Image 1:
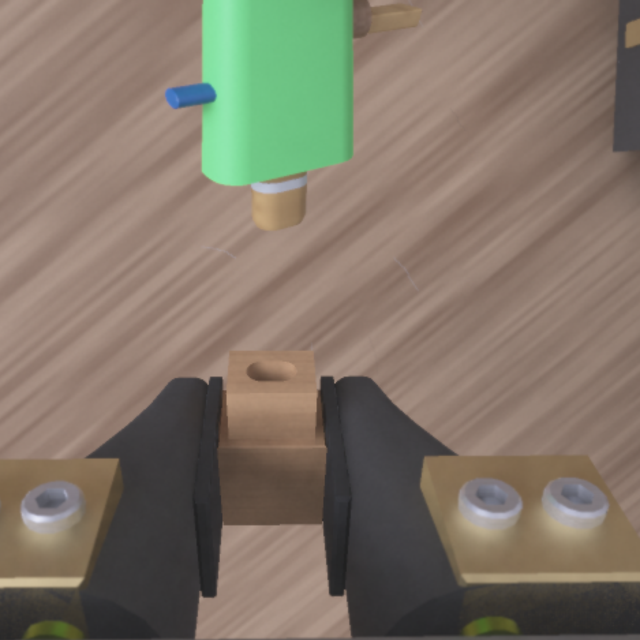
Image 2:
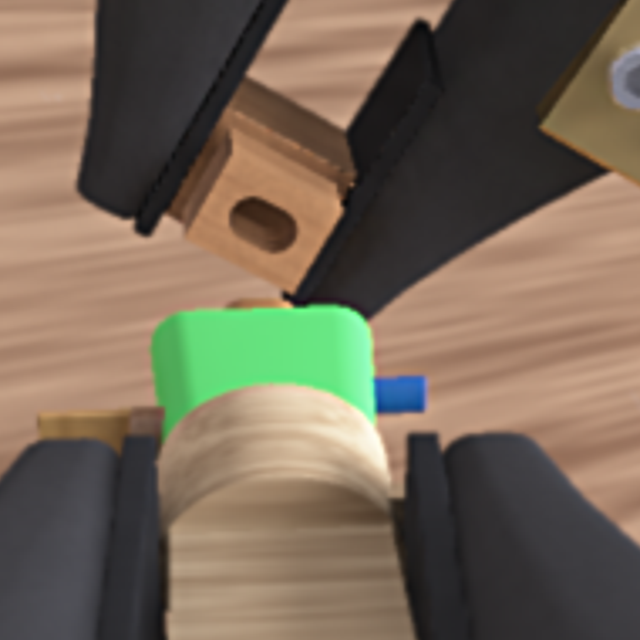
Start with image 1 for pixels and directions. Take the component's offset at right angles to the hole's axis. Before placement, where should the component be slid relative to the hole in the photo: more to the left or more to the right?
It should be slid more to the left.
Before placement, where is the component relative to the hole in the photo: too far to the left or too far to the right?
It's too far to the right.
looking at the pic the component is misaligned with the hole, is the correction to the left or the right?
to the left
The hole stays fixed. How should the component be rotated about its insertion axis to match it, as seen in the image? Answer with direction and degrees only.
clockwise 30 degrees
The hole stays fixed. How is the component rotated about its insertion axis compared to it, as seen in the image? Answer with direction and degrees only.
counterclockwise 30 degrees
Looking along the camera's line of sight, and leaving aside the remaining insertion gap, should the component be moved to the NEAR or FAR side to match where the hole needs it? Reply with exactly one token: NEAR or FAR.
NEAR
